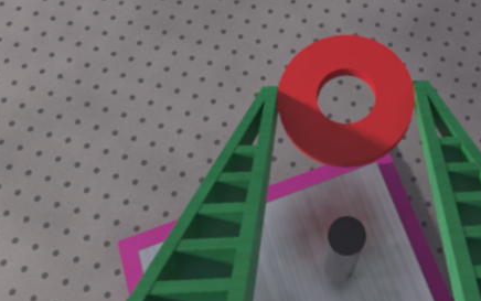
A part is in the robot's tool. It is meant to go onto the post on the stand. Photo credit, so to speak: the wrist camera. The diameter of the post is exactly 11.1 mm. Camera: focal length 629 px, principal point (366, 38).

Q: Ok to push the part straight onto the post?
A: No. Swing the part's tail end 3° to the right, pivoting on its lower end. Shift the part 0.0064 m to the right and 0.0321 m nearer to the camera. Then push it straight on.
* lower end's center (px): (346, 102)
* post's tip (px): (347, 235)
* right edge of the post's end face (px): (366, 238)
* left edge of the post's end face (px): (327, 232)
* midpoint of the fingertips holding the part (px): (345, 91)
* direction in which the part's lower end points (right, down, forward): [-0.01, 0.46, 0.89]
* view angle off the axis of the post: 11°

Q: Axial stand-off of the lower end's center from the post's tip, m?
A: Can't tell exactly when looking along the axis: roughly 0.0050 to 0.0250 m. A side view would help.
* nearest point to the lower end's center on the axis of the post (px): (350, 220)
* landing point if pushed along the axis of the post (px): (343, 126)
